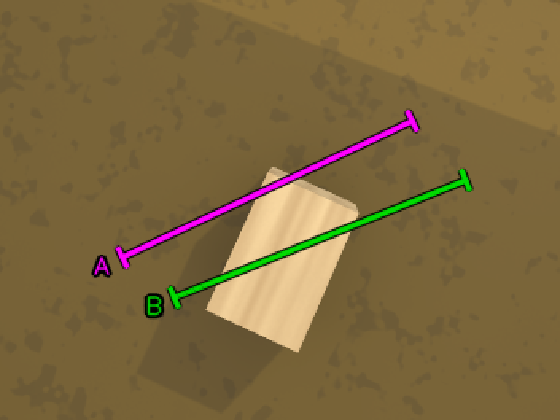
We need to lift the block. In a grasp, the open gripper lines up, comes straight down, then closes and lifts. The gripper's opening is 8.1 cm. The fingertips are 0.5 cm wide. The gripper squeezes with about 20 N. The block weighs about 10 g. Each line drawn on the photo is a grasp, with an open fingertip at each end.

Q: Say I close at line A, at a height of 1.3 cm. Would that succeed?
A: No.
